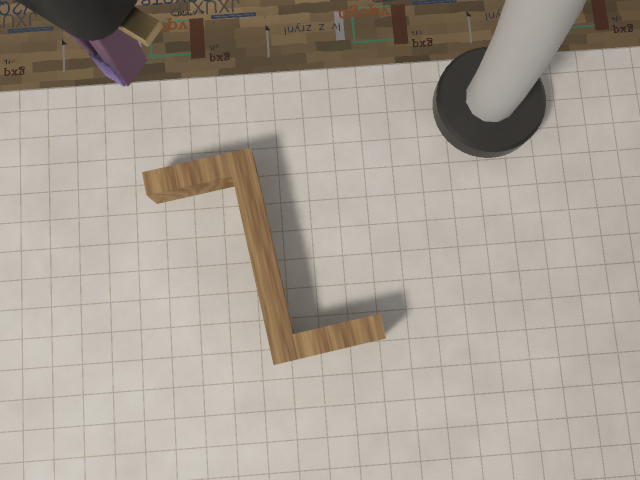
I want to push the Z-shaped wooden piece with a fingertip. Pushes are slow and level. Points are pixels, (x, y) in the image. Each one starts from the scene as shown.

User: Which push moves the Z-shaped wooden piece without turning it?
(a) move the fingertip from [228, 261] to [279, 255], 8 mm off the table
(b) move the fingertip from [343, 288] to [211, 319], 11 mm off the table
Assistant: (a)

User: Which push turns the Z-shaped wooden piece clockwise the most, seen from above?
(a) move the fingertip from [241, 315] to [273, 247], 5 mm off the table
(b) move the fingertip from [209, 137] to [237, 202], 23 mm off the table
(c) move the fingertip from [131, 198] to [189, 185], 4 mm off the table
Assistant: (c)

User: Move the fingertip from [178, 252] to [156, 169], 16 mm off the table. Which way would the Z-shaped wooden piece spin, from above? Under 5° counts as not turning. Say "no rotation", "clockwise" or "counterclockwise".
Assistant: clockwise
